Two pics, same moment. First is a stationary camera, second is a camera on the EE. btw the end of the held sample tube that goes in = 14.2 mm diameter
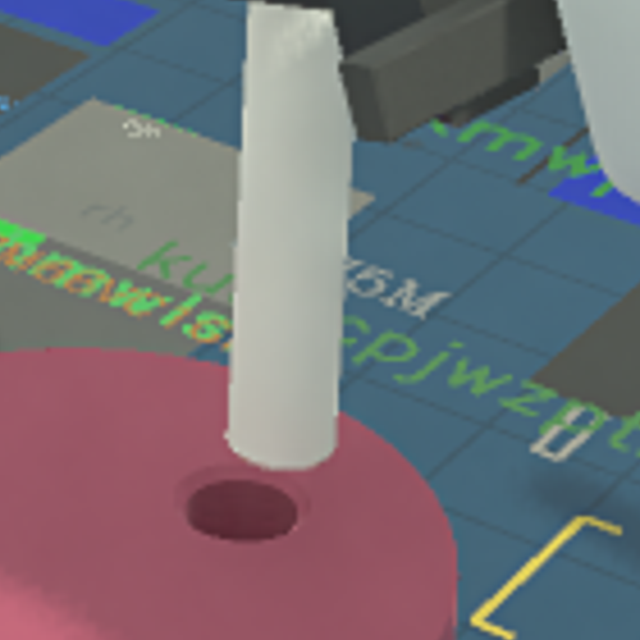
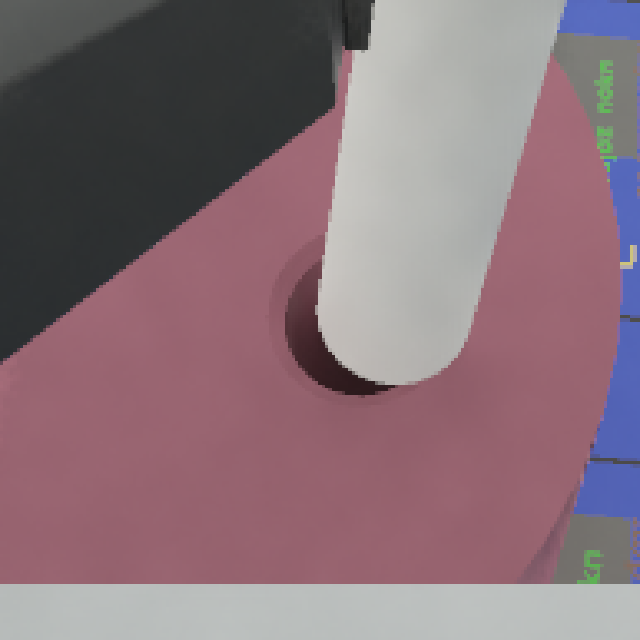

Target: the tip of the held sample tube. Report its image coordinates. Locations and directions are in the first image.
[280, 447]
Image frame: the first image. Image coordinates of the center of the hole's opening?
[241, 501]
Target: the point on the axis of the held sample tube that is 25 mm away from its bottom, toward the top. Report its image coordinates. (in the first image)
[290, 274]
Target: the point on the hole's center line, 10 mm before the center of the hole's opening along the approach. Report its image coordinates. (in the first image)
[243, 436]
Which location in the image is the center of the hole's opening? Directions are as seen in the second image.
[362, 312]
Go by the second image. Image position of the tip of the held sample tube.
[393, 314]
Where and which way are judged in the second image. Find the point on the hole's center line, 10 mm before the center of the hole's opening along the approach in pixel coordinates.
[362, 268]
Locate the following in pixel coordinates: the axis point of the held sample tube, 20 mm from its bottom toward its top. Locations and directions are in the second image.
[417, 205]
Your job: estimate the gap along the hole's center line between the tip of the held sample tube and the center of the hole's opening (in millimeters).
9.0
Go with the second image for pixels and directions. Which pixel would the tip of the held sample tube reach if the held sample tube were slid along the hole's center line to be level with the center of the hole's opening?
[392, 352]
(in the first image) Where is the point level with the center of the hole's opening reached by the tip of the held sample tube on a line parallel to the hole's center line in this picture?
[279, 506]
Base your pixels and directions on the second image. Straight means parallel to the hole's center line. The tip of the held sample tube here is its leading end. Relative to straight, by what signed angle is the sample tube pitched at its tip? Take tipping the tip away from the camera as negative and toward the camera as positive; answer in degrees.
+3°
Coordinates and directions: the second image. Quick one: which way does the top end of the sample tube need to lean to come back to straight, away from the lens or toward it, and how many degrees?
Toward the lens, 3°
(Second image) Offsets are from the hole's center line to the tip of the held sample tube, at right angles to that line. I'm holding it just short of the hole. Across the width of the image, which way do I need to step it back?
To the left.
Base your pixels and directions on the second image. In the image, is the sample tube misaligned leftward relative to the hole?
No
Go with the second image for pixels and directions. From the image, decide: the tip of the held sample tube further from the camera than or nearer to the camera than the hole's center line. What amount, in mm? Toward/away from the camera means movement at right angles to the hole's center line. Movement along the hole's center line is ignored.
4.0 mm nearer
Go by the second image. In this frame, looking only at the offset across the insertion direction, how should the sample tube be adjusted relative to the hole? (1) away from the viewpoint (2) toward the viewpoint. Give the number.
1
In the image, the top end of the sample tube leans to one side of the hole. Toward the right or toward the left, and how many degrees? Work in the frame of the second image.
Toward the right, 5°
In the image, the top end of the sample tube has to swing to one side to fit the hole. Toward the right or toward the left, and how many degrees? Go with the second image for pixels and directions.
Toward the left, 5°
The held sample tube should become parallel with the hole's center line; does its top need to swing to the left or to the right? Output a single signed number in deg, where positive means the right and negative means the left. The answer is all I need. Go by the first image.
-1
